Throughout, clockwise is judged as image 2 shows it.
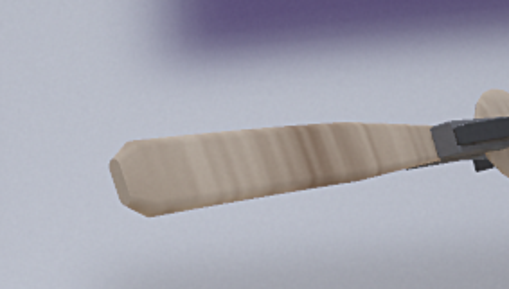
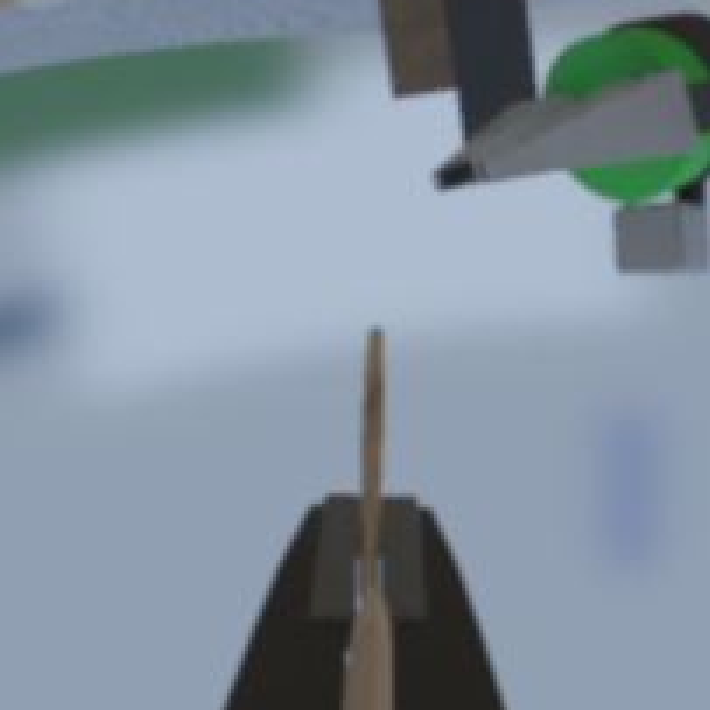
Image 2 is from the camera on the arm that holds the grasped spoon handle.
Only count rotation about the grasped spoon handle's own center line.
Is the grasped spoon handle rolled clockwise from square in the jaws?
yes
